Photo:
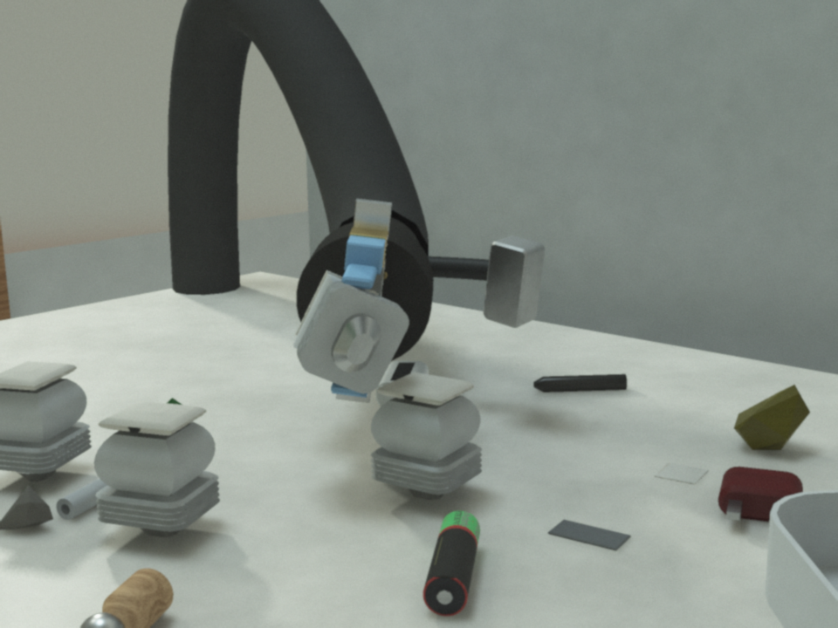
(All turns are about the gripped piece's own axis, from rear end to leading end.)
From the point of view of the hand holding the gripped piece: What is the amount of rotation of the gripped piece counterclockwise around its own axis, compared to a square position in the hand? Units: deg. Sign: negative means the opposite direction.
21
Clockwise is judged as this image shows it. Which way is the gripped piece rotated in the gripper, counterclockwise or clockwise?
clockwise
